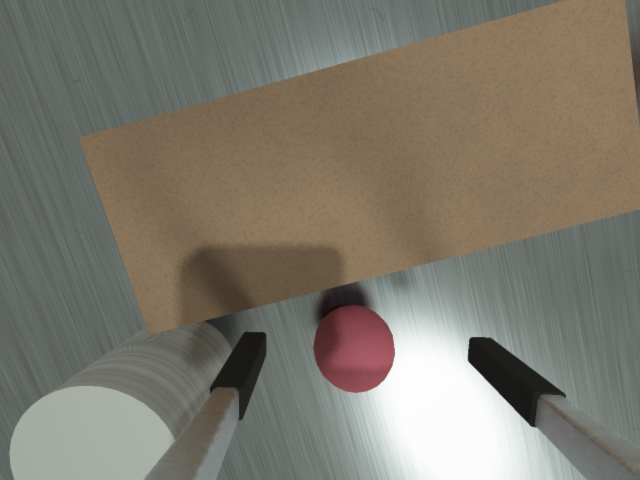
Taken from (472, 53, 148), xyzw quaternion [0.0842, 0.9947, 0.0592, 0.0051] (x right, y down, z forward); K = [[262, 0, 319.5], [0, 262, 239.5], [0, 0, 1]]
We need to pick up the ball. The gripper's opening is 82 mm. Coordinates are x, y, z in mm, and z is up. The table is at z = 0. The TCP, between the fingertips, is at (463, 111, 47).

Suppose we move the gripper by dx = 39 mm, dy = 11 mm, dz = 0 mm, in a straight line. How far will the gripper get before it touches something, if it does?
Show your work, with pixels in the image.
Path of the gripper's tip: (367, 346) to (277, 386)
Height above the table: 47 mm to 47 mm
After 32 mm, a finger hits the cylinder at (154, 413).
Answer: About 32 mm

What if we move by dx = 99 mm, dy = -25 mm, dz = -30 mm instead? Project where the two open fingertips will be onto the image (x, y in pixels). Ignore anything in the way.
(81, 300) and (240, 304)

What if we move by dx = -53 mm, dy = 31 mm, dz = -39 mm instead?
(382, 344) and (527, 348)

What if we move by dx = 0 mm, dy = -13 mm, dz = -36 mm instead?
(275, 287) and (427, 290)

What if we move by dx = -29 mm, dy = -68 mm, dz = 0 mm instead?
(306, 163) and (524, 168)
